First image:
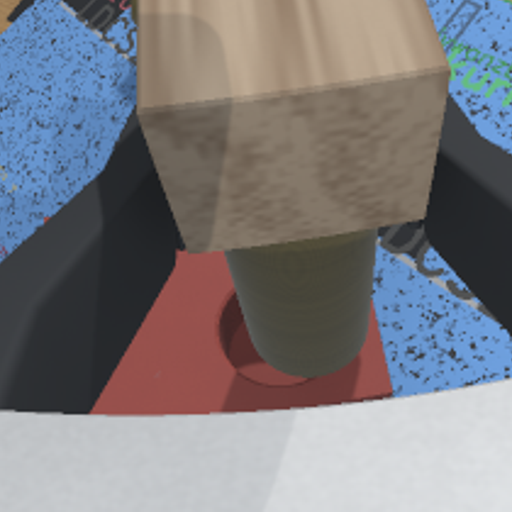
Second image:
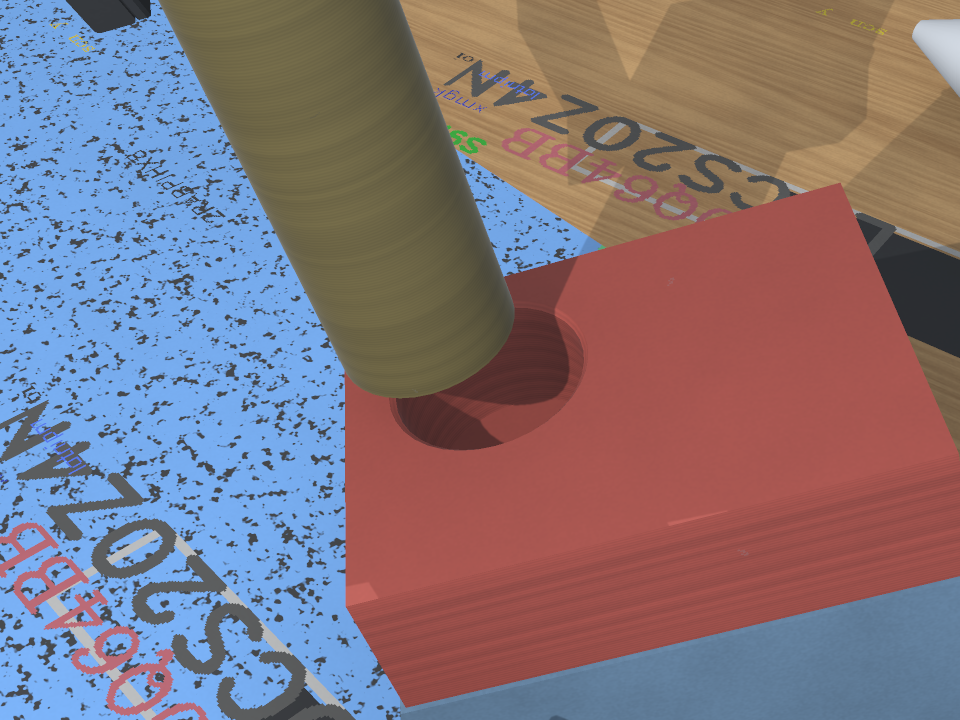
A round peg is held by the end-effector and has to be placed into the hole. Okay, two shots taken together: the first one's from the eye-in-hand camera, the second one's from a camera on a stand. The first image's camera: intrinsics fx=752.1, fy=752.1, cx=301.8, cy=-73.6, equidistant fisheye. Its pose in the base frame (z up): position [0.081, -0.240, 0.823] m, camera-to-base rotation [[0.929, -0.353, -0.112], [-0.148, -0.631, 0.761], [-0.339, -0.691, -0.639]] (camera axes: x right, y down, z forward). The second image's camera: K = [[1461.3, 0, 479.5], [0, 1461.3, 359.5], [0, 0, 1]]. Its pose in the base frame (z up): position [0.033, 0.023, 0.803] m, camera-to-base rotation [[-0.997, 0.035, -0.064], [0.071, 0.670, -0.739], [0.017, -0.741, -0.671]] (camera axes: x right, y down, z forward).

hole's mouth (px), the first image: (280, 327)
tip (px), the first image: (308, 322)
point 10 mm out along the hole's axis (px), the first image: (277, 314)
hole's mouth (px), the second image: (487, 371)
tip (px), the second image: (427, 331)
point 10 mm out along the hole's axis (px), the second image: (470, 331)
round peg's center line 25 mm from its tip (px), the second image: (379, 222)
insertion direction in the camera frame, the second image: [0.29, 0.70, 0.66]
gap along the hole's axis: 9.8 mm
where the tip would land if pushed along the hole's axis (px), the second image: (444, 370)
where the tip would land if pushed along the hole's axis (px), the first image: (309, 333)
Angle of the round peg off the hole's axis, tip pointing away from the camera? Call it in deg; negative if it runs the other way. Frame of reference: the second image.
0
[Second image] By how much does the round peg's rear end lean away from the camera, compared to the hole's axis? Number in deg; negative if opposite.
0
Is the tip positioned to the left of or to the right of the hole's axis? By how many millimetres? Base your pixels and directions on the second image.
6.9 mm left
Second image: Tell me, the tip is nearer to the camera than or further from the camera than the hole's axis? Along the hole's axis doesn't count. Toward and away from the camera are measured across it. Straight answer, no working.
further
